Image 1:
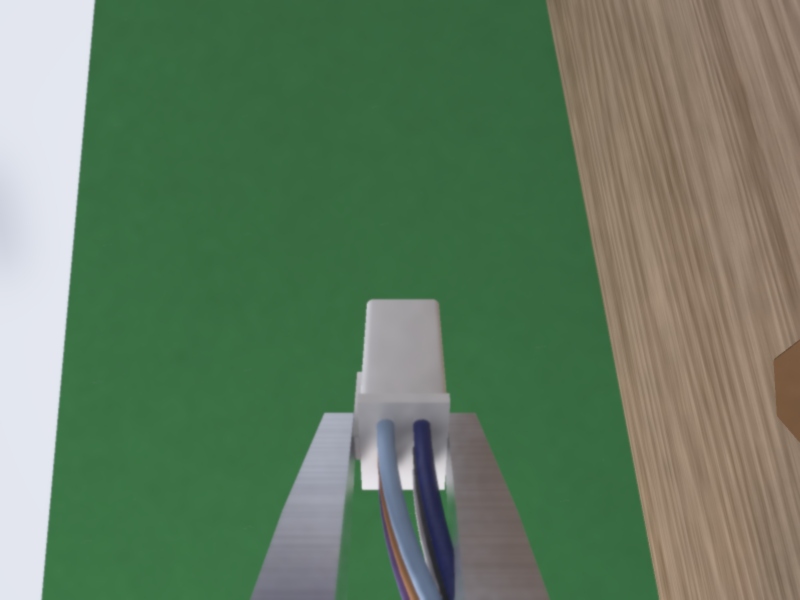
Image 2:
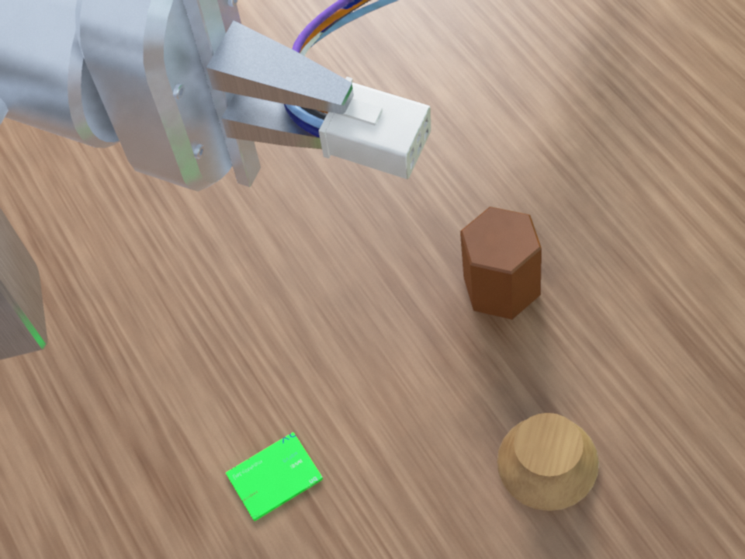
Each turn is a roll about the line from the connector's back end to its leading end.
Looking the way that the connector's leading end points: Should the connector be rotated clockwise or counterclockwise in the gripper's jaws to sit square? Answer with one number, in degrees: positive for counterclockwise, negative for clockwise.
0
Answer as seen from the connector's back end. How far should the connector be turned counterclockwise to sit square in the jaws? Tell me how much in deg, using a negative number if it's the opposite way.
0
